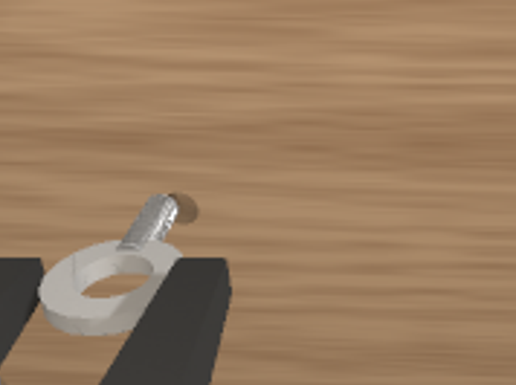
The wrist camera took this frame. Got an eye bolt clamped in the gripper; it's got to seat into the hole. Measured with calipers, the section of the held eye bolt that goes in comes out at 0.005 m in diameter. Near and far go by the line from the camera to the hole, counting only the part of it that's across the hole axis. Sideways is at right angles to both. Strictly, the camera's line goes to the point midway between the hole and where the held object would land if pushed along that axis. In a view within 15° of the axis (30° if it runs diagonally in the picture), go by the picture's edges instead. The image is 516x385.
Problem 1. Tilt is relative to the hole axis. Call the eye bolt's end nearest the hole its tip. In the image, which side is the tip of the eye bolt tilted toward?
Left
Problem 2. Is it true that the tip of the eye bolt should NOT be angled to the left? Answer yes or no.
yes
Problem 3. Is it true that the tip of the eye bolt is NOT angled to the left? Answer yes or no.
no
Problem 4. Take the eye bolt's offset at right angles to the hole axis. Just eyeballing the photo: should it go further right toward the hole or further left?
It should go further right.
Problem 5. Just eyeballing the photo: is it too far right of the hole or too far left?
It's too far left.
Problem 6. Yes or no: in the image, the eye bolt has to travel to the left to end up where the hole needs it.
No
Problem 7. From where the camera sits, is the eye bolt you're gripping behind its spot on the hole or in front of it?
In front
